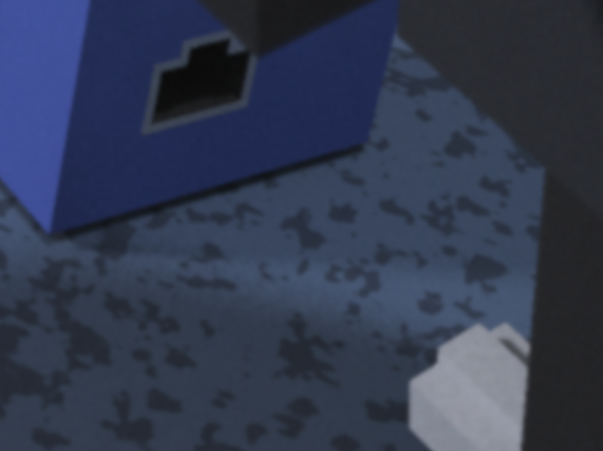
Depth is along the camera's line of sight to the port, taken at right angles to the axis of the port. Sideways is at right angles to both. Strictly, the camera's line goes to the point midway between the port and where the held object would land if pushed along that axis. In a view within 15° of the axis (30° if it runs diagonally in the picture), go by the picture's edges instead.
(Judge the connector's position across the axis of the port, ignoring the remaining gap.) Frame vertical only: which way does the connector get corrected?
Toward the top

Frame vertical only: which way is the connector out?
Toward the bottom

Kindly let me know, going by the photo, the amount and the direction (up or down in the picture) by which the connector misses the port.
Down, 2.7 mm

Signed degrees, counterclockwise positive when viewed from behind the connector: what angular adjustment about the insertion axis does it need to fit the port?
-15

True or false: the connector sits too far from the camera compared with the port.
True
